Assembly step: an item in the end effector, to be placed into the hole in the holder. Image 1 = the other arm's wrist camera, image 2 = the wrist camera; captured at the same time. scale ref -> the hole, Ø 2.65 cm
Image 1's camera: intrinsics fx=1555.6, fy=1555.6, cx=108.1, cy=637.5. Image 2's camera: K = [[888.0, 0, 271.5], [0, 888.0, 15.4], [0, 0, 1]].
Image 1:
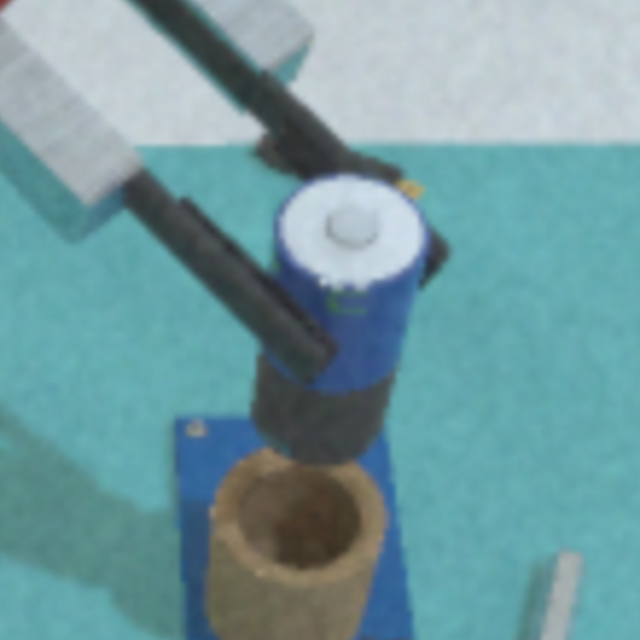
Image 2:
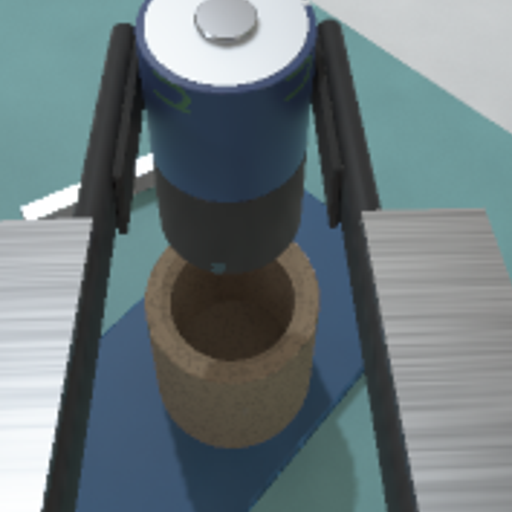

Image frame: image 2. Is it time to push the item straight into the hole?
Yes. It's lined up and straight, so guide it straight in.
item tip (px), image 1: (317, 414)
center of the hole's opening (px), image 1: (300, 511)
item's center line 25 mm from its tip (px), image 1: (333, 328)
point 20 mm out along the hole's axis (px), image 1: (310, 455)
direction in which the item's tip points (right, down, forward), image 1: [0.00, 0.49, 0.87]
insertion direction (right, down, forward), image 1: [0.01, 0.49, 0.87]
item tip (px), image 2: (230, 209)
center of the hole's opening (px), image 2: (232, 294)
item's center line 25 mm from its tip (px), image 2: (228, 127)
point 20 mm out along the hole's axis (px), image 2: (231, 247)
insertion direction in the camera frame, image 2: [-0.02, 0.69, 0.72]
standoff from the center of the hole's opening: 34 mm
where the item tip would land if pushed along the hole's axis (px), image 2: (232, 295)
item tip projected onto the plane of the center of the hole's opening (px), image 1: (300, 511)
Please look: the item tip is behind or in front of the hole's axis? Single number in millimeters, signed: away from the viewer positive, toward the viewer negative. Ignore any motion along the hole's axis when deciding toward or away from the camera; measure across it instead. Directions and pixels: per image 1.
0
